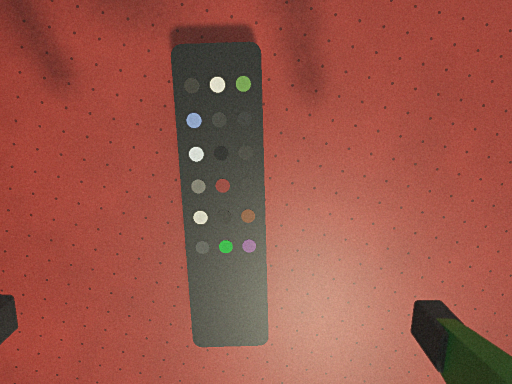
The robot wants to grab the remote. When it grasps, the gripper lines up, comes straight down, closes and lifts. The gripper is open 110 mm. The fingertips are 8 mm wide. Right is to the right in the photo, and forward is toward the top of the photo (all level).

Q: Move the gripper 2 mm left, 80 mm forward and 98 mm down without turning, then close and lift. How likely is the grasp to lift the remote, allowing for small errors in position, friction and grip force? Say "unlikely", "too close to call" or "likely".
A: likely
